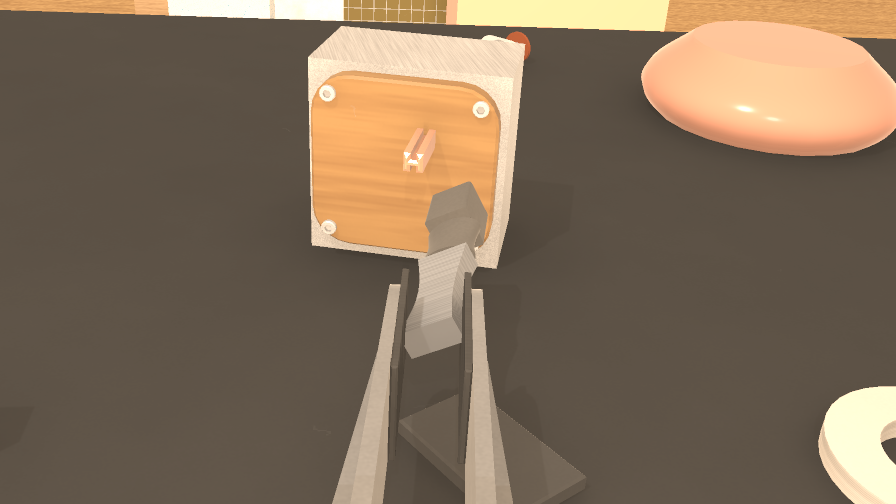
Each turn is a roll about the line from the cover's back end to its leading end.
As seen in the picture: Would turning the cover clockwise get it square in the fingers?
yes

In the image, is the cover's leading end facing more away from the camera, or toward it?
away

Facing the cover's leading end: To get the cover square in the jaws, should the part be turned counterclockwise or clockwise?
counterclockwise
